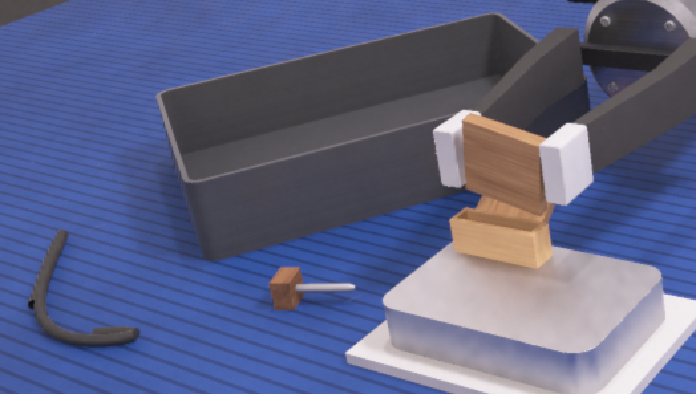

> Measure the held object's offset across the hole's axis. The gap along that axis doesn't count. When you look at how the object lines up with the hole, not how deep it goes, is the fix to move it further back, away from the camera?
No
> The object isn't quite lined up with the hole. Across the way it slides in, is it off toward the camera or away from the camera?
away
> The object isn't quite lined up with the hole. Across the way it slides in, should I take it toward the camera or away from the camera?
toward
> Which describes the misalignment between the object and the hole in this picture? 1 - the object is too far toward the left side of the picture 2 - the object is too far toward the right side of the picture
2
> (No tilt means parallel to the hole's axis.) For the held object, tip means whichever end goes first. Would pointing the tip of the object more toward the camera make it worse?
No
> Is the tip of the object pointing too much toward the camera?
No
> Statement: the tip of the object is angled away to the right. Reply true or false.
false
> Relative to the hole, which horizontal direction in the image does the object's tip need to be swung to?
Right
